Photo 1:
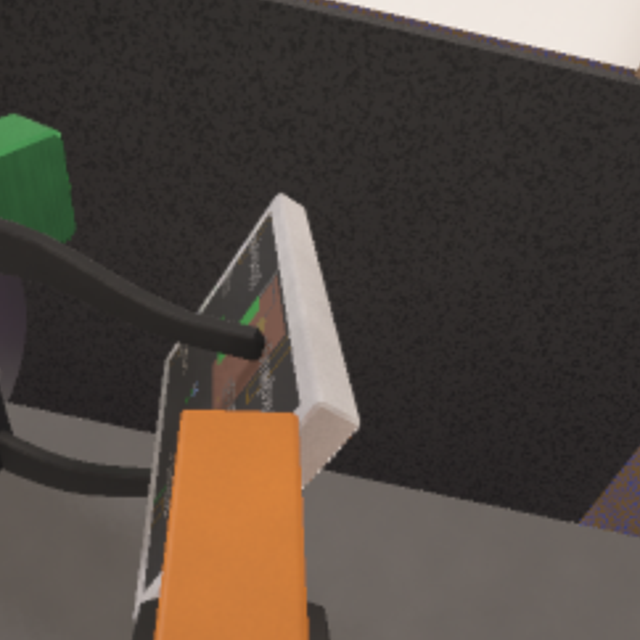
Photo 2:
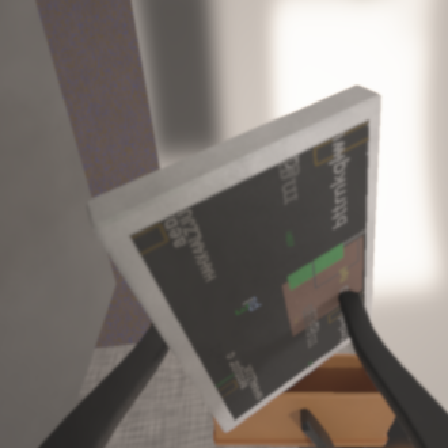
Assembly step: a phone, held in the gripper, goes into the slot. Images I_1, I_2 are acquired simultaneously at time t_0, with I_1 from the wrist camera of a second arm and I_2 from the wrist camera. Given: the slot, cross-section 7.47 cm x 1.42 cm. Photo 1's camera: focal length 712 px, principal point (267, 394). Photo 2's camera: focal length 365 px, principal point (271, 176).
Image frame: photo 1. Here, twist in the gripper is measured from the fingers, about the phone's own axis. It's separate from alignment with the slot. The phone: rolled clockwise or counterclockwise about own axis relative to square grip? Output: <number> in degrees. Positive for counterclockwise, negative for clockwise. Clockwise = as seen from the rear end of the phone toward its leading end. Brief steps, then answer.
Across its leading end, its midline runs from (217, 527) to (253, 542)
Square in the fingers, that would run from (214, 535) to (256, 535)
So it's rolled about 31° counterclockwise
Answer: 31
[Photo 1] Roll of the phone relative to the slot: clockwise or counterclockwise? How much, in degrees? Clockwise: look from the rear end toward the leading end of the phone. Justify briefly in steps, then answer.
Across its leading end, its midline runs from (217, 527) to (253, 542)
Matched to the slot, that would run from (214, 535) to (256, 535)
So it's rolled about 31° counterclockwise
Answer: Counterclockwise, 31°
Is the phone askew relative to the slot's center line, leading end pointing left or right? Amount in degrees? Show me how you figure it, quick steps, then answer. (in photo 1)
Leading end at (235, 535)
50 mm back along its center line: (232, 391)
If it were straight, that would be at (241, 365)
The difference has a component of 8.4 px left
At about 3.97 px/mm, that's 8.4 / 3.97 = 2.1 mm
Its rear end leans asin(2.1 / 50) = 2° that way, so its leading end points right
Answer: Right, 2°
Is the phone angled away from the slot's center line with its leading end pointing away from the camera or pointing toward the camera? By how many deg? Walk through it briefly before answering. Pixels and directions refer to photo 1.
Leading end at (235, 535)
50 mm back along its center line: (232, 391)
If it were straight, that would be at (241, 365)
The difference has a component of 24.0 px away from the camera
At about 2.89 px/mm, that's 24.0 / 2.89 = 8.3 mm
Its rear end leans asin(8.3 / 50) = 10° that way, so its leading end points toward the camera
Answer: Toward, 10°
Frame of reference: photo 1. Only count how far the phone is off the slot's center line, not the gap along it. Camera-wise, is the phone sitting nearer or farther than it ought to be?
farther
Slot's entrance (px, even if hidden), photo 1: (234, 554)
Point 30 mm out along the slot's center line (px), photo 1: (239, 436)
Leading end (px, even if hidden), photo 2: (297, 365)
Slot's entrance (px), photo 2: (306, 374)
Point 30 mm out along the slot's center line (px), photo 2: (312, 333)
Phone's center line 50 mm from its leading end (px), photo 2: (282, 293)
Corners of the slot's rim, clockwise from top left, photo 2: (217, 356), (391, 357), (401, 392), (213, 392)
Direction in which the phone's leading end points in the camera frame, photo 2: [0.14, 0.77, 0.62]
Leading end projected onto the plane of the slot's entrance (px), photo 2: (296, 374)
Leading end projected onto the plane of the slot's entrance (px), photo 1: (234, 566)
